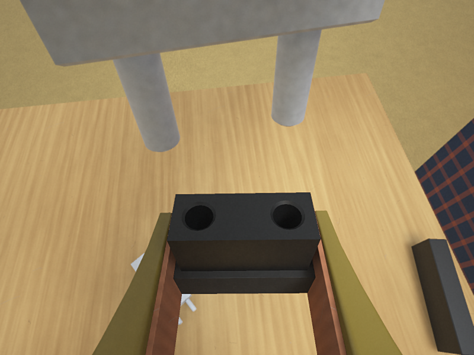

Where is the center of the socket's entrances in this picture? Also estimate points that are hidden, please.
(243, 215)
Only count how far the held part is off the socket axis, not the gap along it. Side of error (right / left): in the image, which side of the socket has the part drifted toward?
Left
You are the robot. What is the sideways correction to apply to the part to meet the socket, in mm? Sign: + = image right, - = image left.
+1.8 mm
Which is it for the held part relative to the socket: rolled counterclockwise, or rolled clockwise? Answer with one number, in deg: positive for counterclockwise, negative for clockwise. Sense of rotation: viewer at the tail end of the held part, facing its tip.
15
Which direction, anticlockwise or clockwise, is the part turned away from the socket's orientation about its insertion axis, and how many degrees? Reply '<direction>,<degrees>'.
anticlockwise,15
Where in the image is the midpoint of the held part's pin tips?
(227, 130)
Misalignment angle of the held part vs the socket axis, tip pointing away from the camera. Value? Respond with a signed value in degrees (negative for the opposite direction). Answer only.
0
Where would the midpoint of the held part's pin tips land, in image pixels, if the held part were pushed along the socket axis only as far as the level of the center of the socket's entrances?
(233, 215)
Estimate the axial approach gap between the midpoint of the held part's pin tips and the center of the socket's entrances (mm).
20.2 mm
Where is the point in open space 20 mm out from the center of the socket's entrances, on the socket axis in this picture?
(241, 131)
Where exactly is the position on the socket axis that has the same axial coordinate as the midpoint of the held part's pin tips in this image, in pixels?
(241, 130)
